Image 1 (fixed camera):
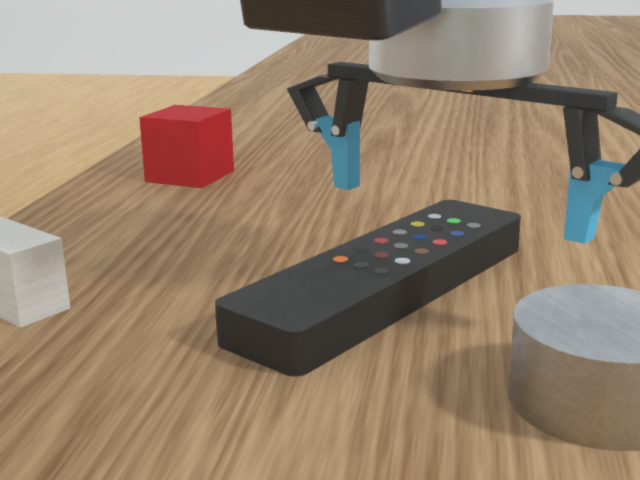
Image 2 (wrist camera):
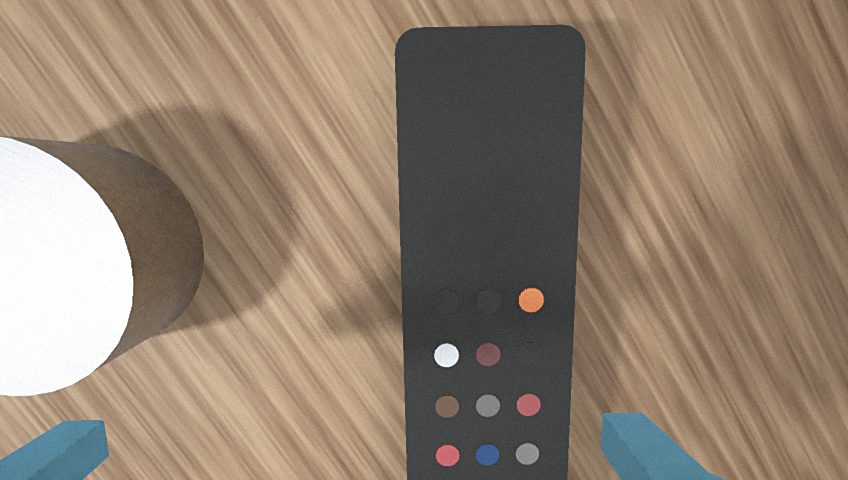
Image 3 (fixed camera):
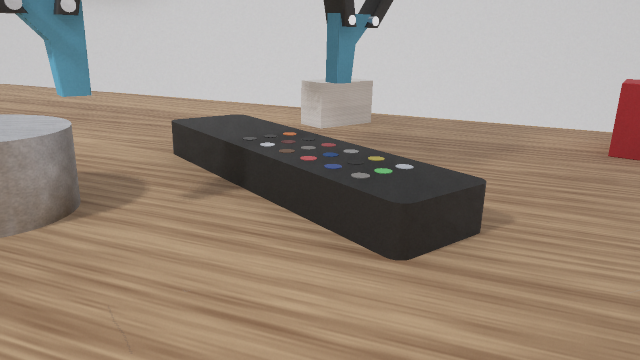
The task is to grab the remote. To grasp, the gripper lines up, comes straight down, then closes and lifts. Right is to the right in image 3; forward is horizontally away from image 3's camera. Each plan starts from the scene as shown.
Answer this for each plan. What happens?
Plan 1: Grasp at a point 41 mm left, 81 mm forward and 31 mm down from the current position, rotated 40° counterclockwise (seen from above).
It slips out as the fingers close.
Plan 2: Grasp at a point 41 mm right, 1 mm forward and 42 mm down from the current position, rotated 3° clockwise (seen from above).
It's held firmly, and lifts cleanly.
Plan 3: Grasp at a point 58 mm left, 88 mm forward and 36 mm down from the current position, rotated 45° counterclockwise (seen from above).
The fingers miss it, and close on air.
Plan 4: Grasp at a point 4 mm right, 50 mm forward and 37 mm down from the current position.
It's held firmly, and lifts cleanly.
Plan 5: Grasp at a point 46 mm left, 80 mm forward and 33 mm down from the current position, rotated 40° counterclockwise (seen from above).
It slips out as the fingers close.
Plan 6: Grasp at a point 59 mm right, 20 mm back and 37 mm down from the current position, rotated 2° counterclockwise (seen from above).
It's held firmly, and lifts cleanly.
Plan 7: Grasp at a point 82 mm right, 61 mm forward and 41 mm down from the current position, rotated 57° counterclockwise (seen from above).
The fingers miss it, and close on air.
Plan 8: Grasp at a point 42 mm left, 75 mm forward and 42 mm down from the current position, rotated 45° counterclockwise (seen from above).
It slips out as the fingers close.
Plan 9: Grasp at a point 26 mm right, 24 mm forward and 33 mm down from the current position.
It's held firmly, and lifts cleanly.
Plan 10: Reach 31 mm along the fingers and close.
A finger hits the remote on the way in.
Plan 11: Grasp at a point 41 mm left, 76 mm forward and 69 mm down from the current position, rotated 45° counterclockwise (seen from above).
A finger hits the table on the way in.
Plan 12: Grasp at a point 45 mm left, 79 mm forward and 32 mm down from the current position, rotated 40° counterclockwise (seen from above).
A finger catches its edge, and pushes it aside.
